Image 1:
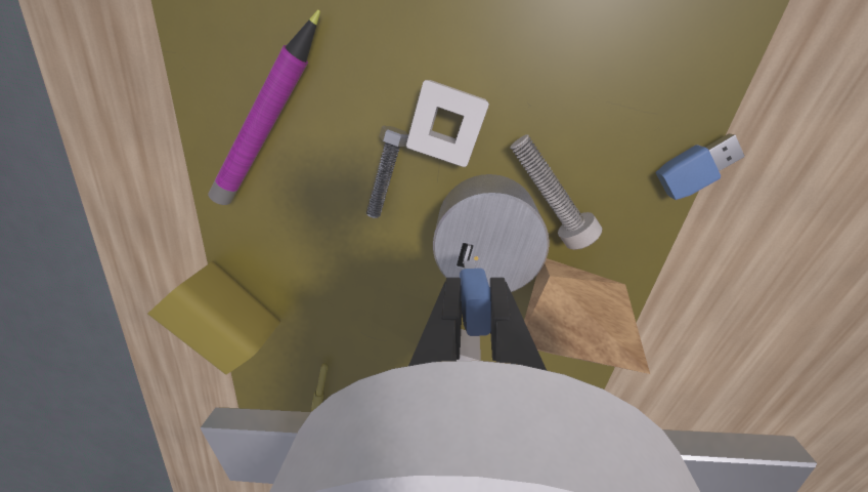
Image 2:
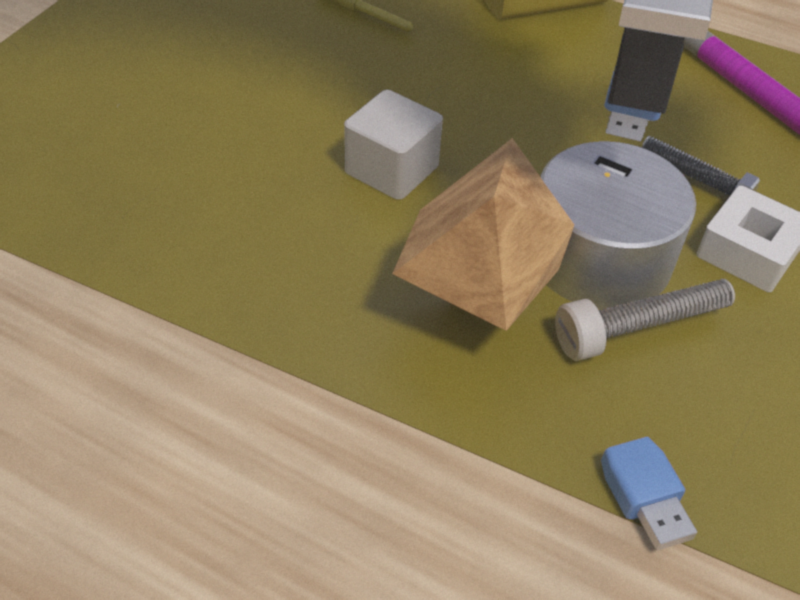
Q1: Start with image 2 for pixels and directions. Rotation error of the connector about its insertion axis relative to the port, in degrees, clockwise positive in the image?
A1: -15
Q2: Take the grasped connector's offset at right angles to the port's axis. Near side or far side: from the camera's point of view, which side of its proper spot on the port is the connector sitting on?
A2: Near side
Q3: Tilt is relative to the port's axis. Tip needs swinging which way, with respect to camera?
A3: Toward the camera.
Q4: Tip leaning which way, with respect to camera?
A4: Away from the camera.
